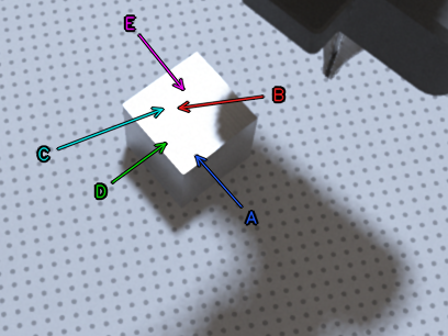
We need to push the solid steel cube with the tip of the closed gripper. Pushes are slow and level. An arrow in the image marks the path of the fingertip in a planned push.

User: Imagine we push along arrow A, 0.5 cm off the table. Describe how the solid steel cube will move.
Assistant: It slides along with almost no turn.
